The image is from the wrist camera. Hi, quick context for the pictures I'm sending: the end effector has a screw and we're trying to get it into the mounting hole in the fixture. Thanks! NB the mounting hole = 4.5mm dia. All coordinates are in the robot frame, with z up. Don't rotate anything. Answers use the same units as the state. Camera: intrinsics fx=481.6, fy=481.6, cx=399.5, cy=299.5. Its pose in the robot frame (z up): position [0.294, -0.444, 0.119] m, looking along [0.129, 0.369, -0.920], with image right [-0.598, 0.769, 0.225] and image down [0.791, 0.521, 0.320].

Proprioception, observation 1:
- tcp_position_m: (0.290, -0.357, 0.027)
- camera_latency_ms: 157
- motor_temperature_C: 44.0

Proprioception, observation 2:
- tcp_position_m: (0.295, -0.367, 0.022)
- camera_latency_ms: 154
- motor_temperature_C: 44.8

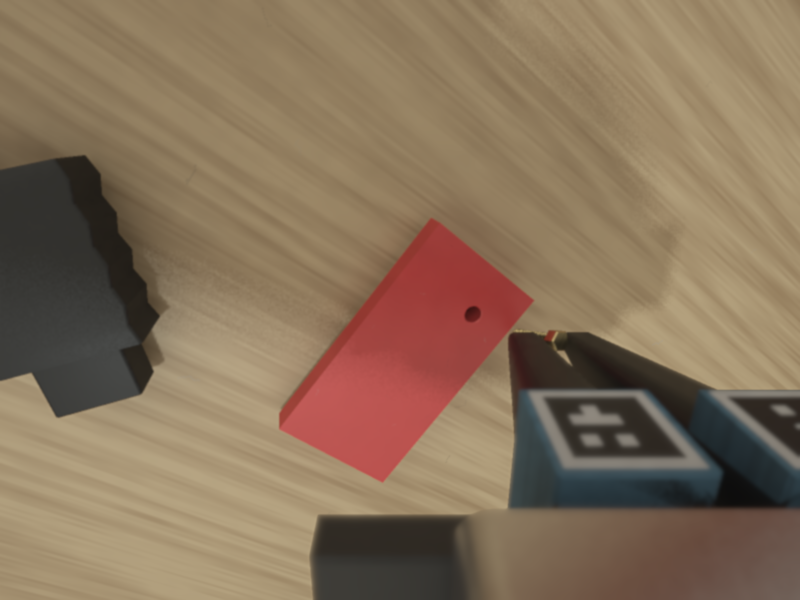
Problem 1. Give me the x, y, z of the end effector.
(0.295, -0.367, 0.022)

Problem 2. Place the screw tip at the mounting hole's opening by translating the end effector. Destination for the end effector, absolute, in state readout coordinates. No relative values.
(0.298, -0.379, 0.020)
